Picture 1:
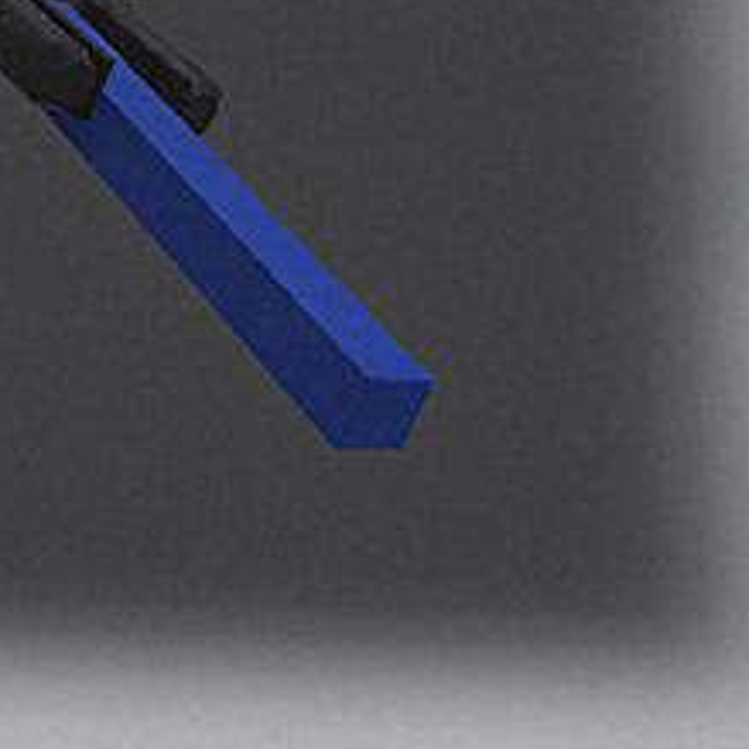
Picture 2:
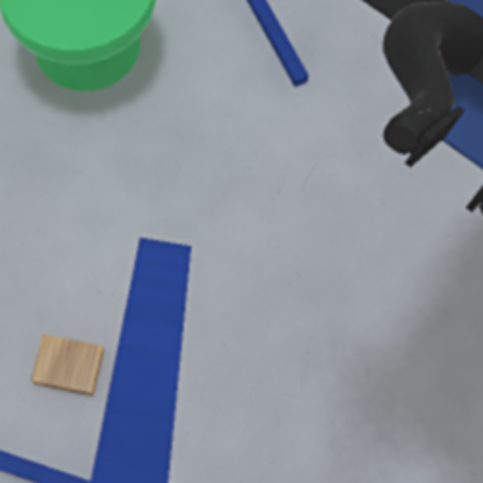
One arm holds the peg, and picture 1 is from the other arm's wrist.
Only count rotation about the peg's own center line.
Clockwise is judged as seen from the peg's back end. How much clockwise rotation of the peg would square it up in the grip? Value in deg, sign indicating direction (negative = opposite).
-7

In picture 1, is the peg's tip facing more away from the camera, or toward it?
toward

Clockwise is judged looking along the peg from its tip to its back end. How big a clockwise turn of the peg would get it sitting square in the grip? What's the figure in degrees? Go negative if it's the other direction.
7

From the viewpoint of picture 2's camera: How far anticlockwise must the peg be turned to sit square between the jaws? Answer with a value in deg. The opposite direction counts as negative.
7
